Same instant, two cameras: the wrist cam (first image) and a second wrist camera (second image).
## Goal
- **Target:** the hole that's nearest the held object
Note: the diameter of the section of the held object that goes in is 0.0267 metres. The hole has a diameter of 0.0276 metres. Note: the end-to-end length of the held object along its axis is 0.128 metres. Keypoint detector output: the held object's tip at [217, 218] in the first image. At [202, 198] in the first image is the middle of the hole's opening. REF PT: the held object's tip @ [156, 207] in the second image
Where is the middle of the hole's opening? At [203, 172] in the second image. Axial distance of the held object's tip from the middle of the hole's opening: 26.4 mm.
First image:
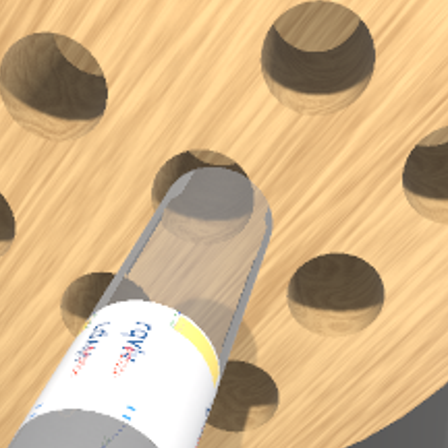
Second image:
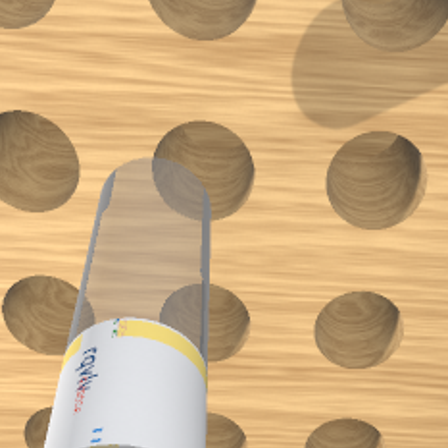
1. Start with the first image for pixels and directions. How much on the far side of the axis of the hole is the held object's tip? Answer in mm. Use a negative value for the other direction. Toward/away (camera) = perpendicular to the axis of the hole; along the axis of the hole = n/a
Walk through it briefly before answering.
The first image: leading end at [217, 218], hole at [202, 198]
The second image: leading end at [156, 207], hole at [203, 172]
Let g be the gap along the axis, d the offset away from the first image's camera, and s the offset to the right in the first image
s ≈ 4.8 mm
In the first image it looks 3.7 mm out along the axis: 0.42 g + 0.91 d - 0.02 s = 3.7
In the second image it looks 10.8 mm out along the axis: 0.37 g - 0.58 d - 0.73 s = 10.8
Solving: g = 26.2 mm, d = -7.9 mm
=> -7.9
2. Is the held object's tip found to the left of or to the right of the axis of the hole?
right
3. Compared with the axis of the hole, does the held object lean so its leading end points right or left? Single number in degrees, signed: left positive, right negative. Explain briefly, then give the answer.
Leading end at [217, 218]
50 mm back along its center line: [166, 326]
If it were straight, that would be at [196, 330]
The difference has a component of 30.2 px left
At about 5.2 px/mm, that's 30.2 / 5.2 = 5.8 mm
Its rear end leans asin(5.8 / 50) = 7° that way, so its leading end points right
=> -7
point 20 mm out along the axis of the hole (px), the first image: [194, 232]
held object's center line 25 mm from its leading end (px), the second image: [149, 263]
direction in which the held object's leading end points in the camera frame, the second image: [-0.06, -0.68, 0.73]
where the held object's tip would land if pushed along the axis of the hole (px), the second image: [168, 167]
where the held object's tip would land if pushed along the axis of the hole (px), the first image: [226, 175]
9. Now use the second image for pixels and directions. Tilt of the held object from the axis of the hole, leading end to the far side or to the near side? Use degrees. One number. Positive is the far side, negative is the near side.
-4
